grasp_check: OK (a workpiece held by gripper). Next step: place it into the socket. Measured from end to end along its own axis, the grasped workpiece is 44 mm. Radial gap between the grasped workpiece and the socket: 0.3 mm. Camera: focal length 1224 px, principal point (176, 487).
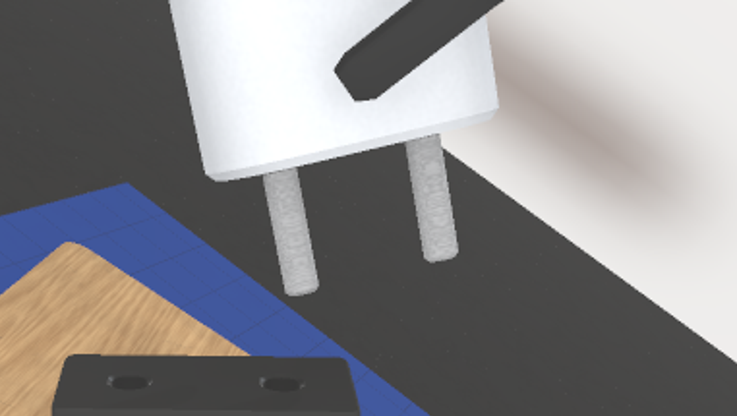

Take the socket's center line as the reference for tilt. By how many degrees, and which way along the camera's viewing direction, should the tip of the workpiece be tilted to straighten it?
11° away from the camera

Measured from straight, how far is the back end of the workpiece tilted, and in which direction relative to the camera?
11°, away from the camera

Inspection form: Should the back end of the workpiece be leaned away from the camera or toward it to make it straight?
The back end should be leaned 11° toward the camera.

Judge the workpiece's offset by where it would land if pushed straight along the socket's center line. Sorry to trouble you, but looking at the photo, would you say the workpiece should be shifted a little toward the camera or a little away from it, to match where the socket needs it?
toward

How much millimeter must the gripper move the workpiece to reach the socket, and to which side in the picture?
20.5 mm to the left

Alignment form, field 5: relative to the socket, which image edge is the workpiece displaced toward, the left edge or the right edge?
Right edge

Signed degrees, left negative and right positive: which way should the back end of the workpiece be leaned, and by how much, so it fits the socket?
+14°
